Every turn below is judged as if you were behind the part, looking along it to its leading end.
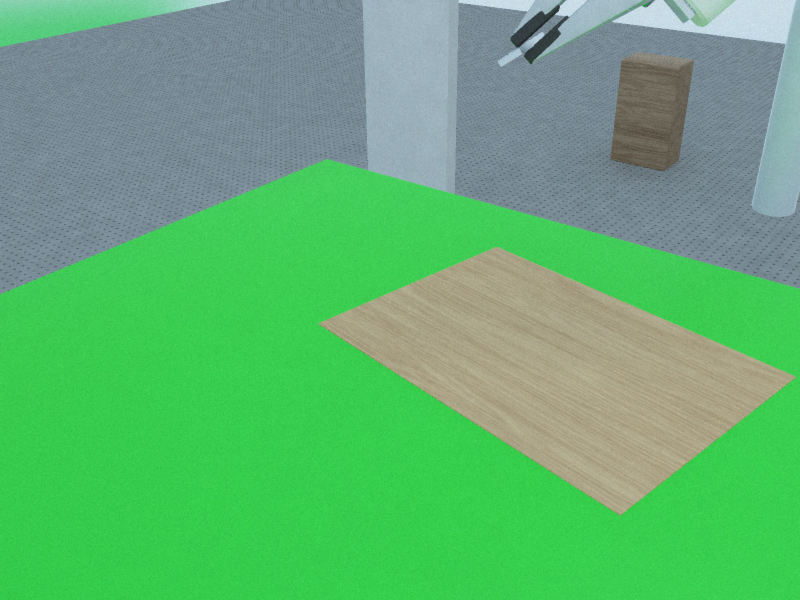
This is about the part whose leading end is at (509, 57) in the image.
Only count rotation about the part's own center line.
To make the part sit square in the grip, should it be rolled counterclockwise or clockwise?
Clockwise
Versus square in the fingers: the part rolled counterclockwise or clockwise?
Counterclockwise
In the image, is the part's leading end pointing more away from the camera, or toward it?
Toward
